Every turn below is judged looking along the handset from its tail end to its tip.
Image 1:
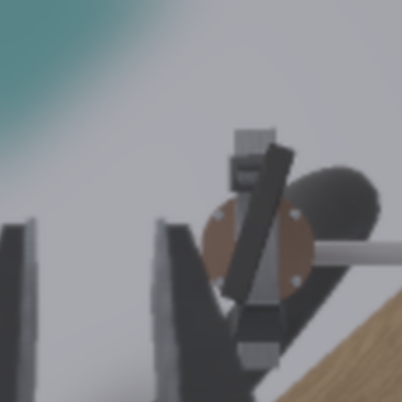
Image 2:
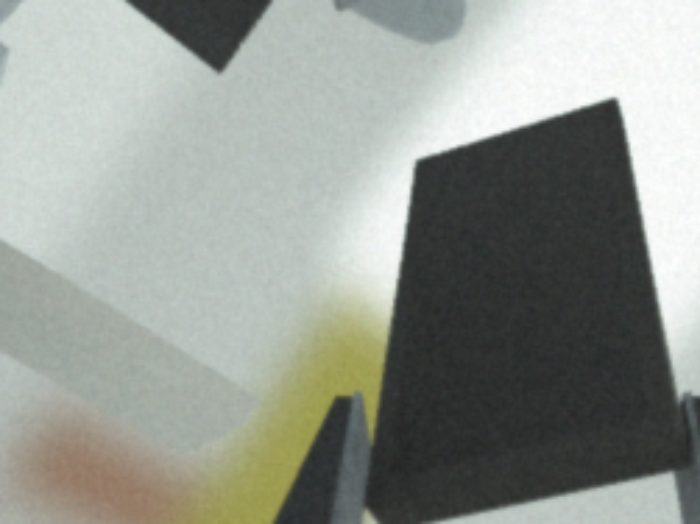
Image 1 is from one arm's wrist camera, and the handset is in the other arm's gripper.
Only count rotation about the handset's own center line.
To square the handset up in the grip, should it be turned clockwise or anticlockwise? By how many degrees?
clockwise, 19°
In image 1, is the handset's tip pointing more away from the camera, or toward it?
toward
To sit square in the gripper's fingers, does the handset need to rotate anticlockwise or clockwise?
clockwise
